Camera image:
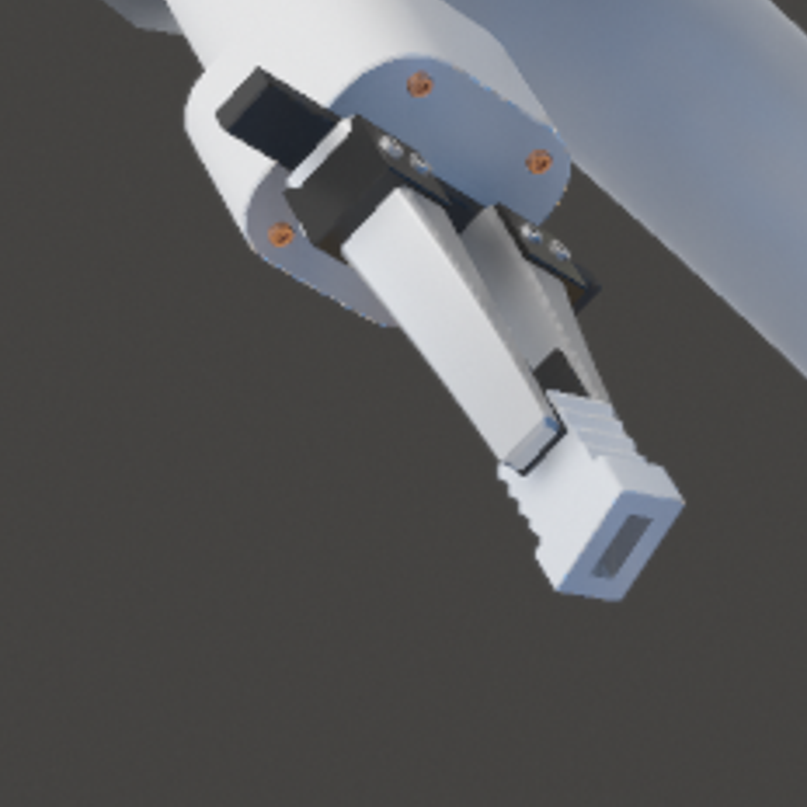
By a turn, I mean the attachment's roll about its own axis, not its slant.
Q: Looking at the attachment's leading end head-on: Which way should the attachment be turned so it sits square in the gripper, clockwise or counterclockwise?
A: Clockwise
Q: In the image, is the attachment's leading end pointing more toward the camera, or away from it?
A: Toward
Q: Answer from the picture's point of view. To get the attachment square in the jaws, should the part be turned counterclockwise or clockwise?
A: Clockwise
